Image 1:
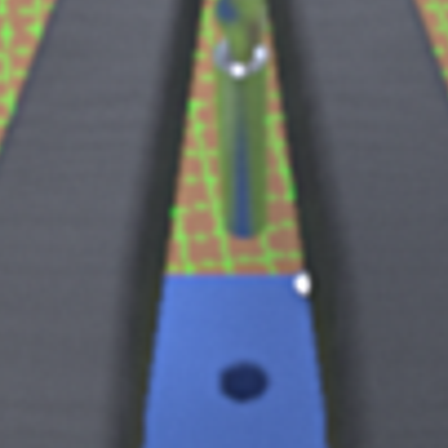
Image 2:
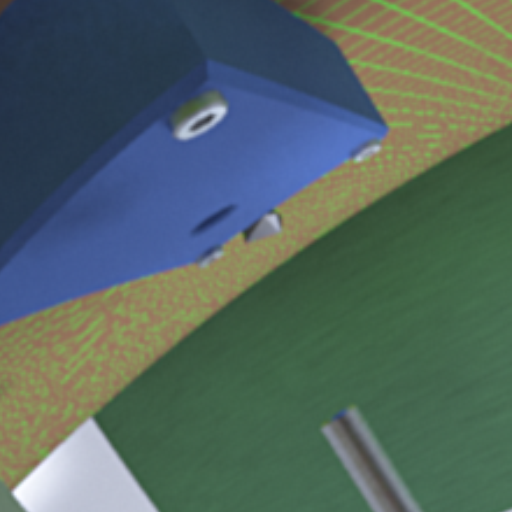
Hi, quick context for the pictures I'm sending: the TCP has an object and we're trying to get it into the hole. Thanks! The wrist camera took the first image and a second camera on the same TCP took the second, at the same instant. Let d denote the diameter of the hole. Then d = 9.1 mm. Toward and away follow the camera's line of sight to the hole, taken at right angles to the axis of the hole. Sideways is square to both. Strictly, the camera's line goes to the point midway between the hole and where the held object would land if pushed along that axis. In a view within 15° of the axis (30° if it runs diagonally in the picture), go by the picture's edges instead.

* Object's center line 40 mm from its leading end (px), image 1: (240, 56)
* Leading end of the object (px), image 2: (337, 413)
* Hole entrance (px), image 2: (213, 220)
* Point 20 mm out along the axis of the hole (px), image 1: (244, 315)
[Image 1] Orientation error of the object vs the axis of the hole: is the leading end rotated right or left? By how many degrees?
Right, 1.1 deg
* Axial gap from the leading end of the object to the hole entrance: 43.4 mm
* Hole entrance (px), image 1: (243, 381)
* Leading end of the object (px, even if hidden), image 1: (244, 223)
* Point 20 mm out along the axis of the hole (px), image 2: (269, 309)
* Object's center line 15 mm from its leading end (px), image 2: (379, 480)
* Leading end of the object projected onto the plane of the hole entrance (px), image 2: (214, 220)
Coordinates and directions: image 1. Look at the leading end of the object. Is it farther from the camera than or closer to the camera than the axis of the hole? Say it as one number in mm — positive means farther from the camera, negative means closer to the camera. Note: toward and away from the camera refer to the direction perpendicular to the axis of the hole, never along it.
0.7
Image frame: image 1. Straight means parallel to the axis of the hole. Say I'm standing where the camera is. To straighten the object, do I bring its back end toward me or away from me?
Away
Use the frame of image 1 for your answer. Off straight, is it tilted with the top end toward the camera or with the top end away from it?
Top toward
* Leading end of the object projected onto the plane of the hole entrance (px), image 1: (243, 378)
